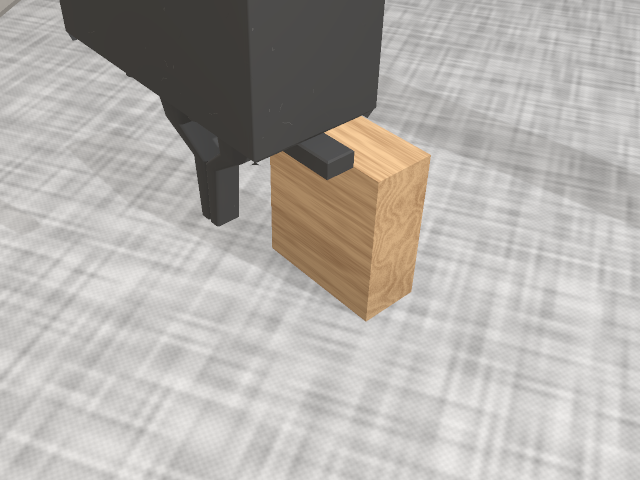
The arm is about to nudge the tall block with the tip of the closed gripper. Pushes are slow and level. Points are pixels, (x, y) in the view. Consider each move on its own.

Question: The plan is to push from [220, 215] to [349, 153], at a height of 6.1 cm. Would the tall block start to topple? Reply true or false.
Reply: true

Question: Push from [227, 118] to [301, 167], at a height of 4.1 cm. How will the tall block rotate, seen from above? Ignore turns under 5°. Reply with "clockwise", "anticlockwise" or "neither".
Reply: neither

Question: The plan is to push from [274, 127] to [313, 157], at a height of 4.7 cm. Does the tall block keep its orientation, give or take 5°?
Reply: Yes.
